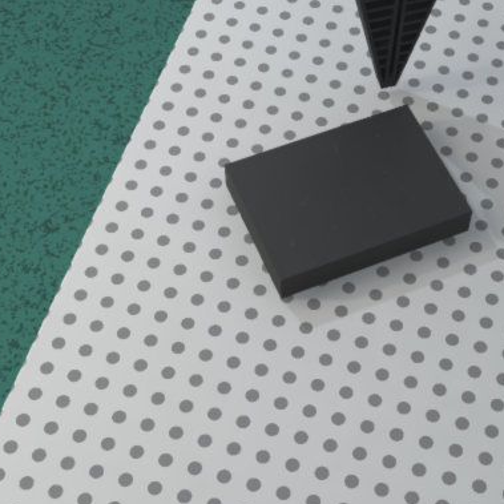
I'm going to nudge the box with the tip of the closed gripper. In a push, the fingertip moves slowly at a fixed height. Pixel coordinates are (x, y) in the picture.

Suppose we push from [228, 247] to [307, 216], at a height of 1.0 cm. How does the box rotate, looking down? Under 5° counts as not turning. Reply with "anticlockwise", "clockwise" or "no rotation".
no rotation
